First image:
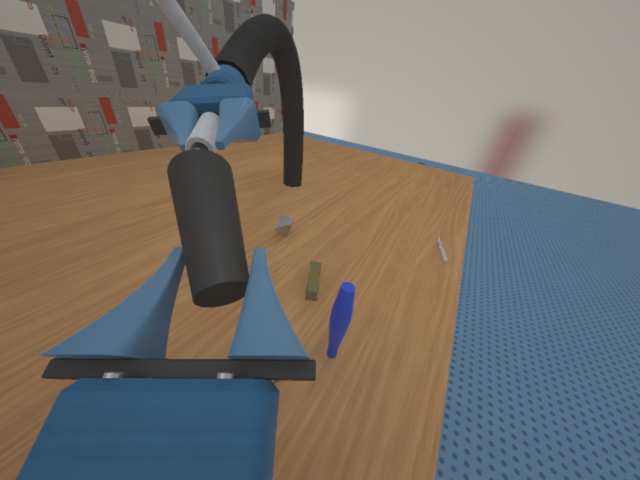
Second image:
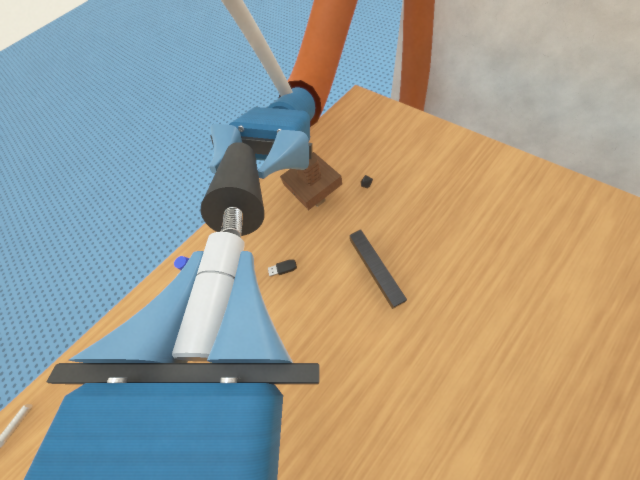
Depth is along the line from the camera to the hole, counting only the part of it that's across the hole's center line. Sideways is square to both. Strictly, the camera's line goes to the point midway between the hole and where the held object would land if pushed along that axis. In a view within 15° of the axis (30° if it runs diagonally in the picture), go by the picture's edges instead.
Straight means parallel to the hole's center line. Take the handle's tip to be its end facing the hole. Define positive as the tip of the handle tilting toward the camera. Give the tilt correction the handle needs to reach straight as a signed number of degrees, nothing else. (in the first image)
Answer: -4
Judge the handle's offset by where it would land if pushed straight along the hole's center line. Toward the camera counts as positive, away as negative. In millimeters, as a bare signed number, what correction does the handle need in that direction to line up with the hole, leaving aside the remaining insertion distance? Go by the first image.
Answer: 1.4
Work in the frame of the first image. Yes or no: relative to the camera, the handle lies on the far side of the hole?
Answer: Yes
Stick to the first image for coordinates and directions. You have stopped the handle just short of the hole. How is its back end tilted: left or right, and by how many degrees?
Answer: Right, 17°
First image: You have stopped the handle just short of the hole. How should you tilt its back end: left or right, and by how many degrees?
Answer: Left, 17°
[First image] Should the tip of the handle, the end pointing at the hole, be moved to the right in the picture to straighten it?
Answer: Yes
